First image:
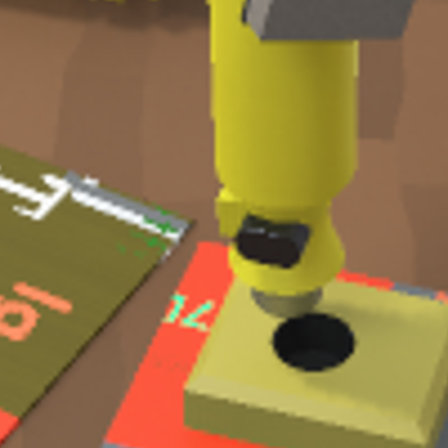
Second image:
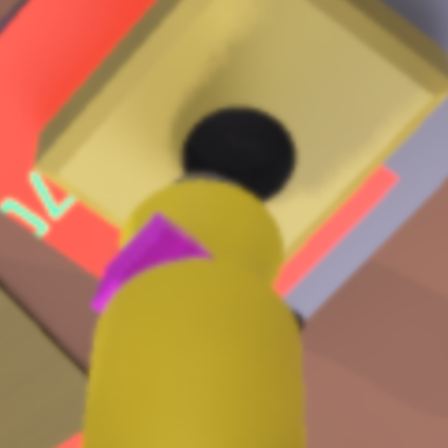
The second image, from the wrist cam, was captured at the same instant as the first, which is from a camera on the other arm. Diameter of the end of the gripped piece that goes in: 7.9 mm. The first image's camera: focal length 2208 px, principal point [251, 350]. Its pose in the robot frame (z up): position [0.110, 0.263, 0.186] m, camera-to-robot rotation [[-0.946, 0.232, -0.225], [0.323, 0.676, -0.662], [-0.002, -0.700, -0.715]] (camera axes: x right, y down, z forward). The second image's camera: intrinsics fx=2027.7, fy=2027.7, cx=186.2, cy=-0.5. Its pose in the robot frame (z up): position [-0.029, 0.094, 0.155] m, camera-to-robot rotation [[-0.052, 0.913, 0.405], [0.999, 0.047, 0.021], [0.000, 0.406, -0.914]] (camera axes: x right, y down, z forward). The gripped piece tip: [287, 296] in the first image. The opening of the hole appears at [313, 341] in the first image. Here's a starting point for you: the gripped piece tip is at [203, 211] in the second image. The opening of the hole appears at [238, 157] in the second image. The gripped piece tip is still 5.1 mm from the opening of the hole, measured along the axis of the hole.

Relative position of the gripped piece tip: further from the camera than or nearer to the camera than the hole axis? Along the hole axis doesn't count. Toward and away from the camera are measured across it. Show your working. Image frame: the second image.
The second image: tip at [203, 211], hole at [238, 157]
The first image: tip at [287, 296], hole at [313, 341]
Let g be the gap along the axis, d the offset away from the second image's camera, and s the offset to the right in the second image
s ≈ -3.0 mm
In the second image it looks 4.1 mm out along the axis: 0.48 g + 0.88 d + 0.02 s = 4.1
In the first image it looks 4.9 mm out along the axis: 0.7 g - 0.31 d - 0.64 s = 4.9
Solving: g = 5.1 mm, d = 1.9 mm
So: further
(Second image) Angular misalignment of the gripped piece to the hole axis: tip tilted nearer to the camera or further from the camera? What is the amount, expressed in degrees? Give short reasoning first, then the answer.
Tip at [203, 211]
20 mm back along its center line: [197, 358]
If it were straight, that would be at [205, 356]
The difference has a component of 1.6 px further from the camera
At about 12.14 px/mm, that's 1.6 / 12.14 = 0.1 mm
Its back end leans asin(0.1 / 20) = 0° that way
So: 0 deg
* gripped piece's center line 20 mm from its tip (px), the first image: [285, 154]
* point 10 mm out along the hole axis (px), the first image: [315, 276]
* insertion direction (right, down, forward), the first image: [0.00, 0.70, 0.71]
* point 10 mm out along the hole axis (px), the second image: [241, 220]
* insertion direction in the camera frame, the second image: [0.00, -0.41, 0.91]
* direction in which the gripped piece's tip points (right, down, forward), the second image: [0.03, -0.41, 0.91]
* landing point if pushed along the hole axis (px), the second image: [202, 180]
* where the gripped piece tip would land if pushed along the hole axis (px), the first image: [286, 329]
